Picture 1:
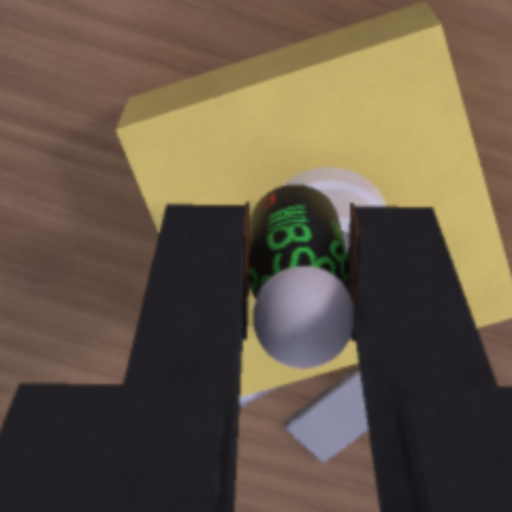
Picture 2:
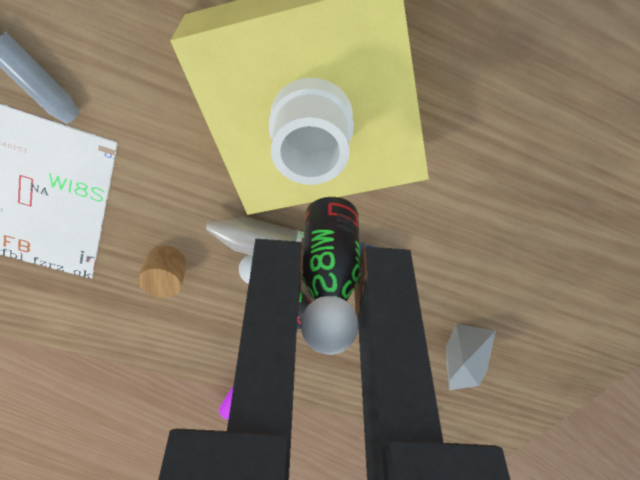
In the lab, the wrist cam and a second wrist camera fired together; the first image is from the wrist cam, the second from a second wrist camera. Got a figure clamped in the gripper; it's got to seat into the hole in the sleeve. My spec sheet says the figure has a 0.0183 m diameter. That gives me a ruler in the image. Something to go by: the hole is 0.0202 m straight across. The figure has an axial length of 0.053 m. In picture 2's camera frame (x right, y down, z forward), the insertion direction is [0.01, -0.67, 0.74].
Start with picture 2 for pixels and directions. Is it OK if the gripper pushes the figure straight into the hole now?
Not yet. Tilt the figure's rear end 5° toward the viewer, pivoting on its leading end. Shift the figure 7.6 mm to the left and 17.0 mm toward the viewer. Then guide it straight in.
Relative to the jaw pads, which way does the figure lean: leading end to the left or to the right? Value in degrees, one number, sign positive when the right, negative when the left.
1
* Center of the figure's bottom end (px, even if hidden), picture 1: (294, 226)
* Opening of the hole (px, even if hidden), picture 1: (332, 272)
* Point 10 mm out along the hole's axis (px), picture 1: (335, 293)
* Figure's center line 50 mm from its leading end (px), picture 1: (305, 331)
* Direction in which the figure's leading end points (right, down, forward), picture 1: [-0.04, -0.29, 0.96]
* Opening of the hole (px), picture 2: (310, 152)
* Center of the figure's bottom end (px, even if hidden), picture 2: (331, 215)
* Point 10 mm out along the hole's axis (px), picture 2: (309, 169)
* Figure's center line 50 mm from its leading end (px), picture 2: (329, 342)
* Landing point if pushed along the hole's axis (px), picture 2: (331, 193)
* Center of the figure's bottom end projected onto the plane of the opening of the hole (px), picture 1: (293, 202)
